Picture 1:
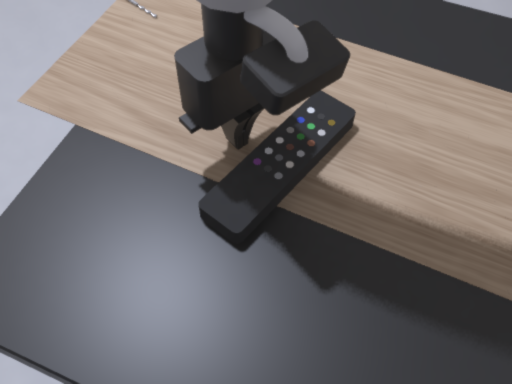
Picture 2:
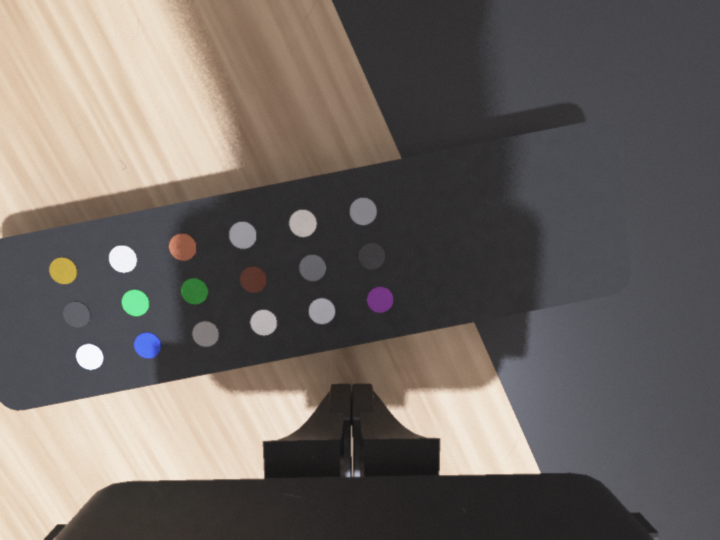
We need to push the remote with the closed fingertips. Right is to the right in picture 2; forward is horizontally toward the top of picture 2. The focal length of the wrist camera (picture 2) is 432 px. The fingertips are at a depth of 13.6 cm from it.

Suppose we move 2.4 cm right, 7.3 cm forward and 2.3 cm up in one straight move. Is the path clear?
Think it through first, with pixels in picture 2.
Path of the gripper's tip: (351, 412) to (452, 171)
Height above the table: 0.5 cm to 2.8 cm
After 1.8 cm, a finger hits the remote at (342, 347).
Answer: No.
